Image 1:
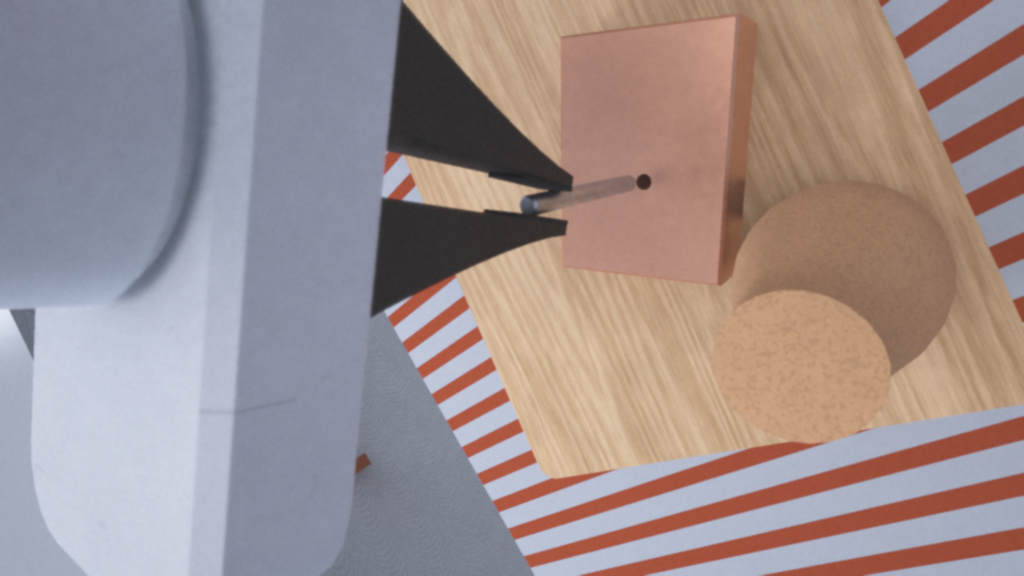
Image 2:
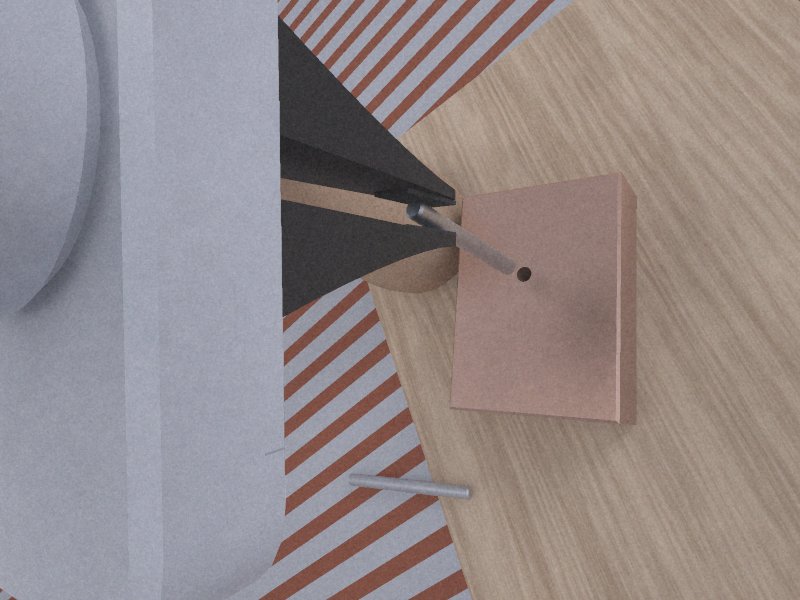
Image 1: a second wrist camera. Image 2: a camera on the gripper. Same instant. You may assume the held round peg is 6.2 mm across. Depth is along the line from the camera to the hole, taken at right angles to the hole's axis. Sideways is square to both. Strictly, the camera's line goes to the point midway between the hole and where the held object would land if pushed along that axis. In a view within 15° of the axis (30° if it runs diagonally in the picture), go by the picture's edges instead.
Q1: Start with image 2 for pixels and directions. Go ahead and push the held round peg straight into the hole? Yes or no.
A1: No. Move the held round peg 0.9 mm toward the top of the picture. Then push it straight in.
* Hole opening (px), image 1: (643, 182)
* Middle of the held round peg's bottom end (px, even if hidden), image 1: (629, 183)
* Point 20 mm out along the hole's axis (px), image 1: (623, 186)
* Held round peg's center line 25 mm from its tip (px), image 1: (599, 189)
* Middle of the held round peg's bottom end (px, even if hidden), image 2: (508, 267)
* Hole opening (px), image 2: (524, 274)
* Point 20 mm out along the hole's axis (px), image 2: (504, 262)
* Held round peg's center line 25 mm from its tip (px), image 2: (481, 250)
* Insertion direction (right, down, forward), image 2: [0.56, 0.19, 0.81]
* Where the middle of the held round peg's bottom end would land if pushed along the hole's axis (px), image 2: (523, 276)
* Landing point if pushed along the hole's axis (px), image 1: (644, 179)
